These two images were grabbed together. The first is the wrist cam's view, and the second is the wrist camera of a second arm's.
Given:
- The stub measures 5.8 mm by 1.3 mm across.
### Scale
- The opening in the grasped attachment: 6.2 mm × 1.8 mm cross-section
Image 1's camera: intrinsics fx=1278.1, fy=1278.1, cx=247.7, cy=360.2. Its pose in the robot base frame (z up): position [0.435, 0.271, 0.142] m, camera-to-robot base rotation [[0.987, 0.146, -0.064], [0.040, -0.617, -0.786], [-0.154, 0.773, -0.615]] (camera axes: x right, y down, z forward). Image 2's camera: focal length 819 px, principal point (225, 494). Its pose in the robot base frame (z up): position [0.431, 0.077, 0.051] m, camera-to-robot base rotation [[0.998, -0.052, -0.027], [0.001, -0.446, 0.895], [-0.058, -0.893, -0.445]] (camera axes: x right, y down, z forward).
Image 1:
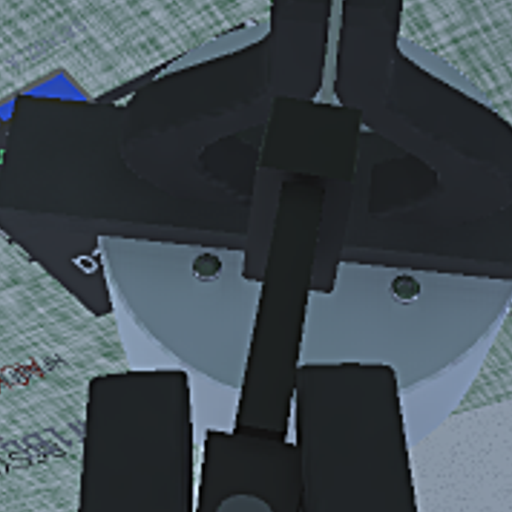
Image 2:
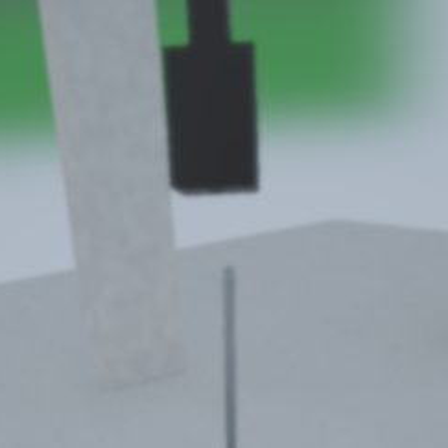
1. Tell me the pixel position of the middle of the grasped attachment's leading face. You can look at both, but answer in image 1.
(309, 157)
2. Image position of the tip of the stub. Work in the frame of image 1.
(322, 137)
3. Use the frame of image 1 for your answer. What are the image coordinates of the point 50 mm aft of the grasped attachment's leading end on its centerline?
(248, 502)
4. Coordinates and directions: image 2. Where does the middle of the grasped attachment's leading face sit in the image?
(217, 191)
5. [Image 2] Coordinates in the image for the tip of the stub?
(228, 270)
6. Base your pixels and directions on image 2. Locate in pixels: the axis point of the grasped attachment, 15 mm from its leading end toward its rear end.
(211, 45)
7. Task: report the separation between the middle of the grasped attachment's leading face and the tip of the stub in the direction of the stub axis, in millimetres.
8 mm
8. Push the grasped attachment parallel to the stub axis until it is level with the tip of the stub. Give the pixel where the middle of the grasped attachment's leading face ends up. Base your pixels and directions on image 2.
(219, 263)
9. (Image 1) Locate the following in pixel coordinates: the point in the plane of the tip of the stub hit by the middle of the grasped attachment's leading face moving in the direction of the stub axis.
(315, 108)
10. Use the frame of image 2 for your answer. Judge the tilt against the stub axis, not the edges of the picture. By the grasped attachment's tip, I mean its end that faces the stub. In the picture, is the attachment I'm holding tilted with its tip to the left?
No
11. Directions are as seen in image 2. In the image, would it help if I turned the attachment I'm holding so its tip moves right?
No
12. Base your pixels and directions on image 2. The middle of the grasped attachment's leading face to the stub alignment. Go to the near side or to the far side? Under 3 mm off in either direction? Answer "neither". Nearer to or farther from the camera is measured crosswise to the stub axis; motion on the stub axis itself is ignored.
Near side
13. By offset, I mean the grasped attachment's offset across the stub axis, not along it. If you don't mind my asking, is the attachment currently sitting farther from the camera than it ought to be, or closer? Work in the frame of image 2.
farther
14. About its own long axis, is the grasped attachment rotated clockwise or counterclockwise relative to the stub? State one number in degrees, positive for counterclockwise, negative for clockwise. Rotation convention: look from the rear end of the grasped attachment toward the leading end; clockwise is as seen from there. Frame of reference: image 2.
-3
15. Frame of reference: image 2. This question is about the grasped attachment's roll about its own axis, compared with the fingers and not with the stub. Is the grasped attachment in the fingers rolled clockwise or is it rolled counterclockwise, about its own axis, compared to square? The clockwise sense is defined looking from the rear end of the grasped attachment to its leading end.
Clockwise
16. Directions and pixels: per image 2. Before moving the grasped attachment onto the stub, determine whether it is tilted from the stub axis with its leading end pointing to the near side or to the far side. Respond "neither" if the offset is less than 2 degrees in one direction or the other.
Near side
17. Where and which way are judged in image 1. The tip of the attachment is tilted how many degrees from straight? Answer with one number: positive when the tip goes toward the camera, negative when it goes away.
-9°
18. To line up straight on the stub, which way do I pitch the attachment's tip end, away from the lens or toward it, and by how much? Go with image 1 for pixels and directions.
Toward the lens, 9°
